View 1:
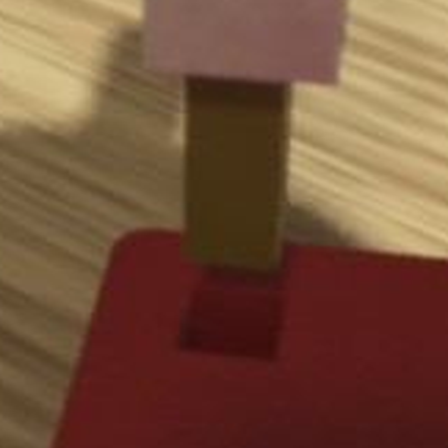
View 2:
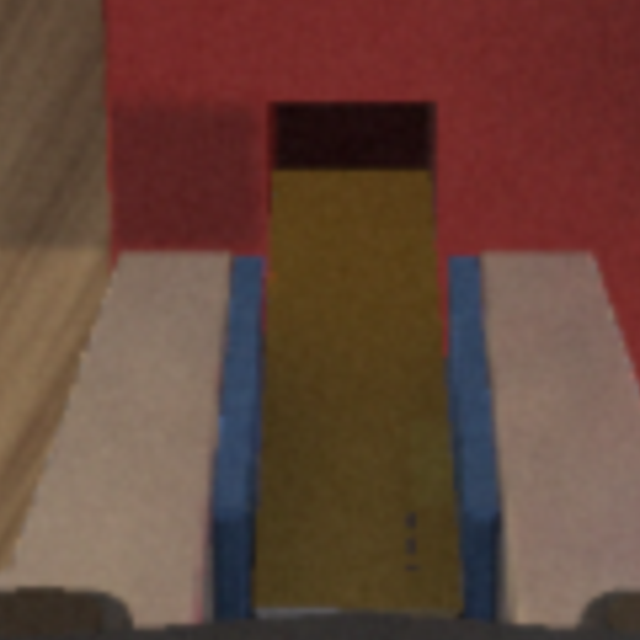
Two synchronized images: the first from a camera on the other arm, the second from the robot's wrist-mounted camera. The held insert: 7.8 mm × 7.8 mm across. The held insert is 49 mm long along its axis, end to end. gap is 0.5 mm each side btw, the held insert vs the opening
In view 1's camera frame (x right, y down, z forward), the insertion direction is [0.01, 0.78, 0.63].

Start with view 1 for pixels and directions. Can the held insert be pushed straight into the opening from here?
Yes. It's lined up and straight, so guide it straight in.
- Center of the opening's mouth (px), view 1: [231, 322]
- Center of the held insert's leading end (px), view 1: [235, 241]
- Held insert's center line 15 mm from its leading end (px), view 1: [240, 94]
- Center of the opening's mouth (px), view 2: [352, 182]
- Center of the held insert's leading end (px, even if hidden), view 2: [351, 241]
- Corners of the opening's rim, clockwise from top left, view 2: [266, 101], [437, 101], [435, 261], [268, 261]
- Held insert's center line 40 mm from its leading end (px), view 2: [356, 594]
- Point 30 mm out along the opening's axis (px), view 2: [351, 406]
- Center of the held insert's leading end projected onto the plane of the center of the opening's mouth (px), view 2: [351, 181]
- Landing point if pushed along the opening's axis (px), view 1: [232, 322]

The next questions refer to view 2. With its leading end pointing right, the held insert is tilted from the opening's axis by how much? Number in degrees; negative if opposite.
0
